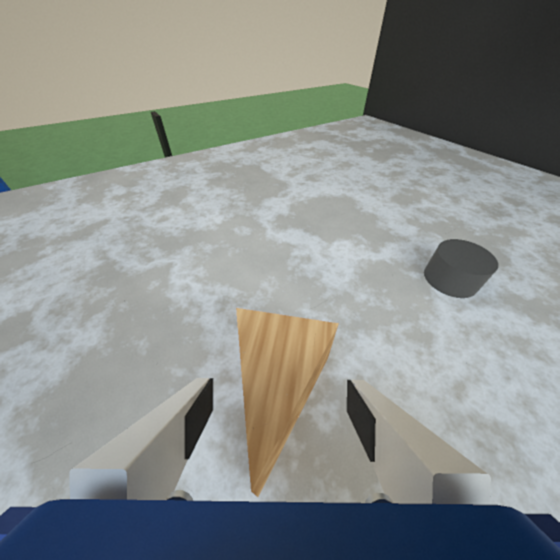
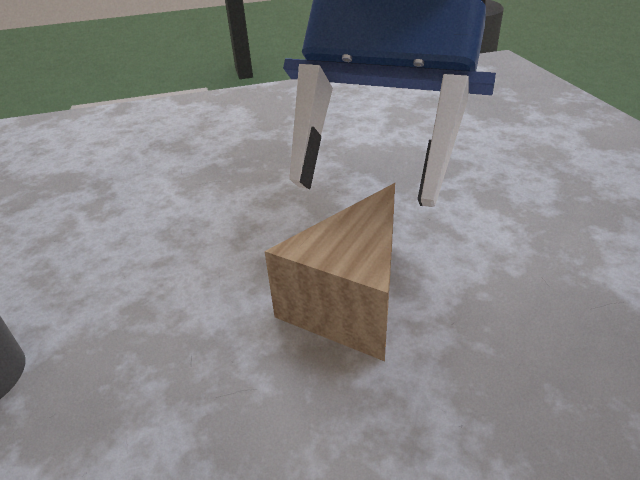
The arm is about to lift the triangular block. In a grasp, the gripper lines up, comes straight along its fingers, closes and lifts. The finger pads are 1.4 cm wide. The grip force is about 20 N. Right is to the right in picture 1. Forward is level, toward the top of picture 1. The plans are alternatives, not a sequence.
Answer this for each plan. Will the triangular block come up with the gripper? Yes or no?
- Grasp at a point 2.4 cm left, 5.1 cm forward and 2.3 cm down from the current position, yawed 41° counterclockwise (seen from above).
No
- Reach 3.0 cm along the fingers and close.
Yes
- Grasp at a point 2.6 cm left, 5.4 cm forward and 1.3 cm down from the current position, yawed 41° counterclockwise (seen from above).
No
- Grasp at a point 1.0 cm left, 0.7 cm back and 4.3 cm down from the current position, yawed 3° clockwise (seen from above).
Yes
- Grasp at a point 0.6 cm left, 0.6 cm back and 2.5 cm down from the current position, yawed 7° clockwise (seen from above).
Yes
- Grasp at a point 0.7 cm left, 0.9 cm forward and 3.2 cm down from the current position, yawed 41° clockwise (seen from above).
Yes
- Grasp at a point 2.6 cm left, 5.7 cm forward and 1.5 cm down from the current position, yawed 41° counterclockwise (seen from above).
No
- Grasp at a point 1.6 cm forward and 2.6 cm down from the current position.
Yes
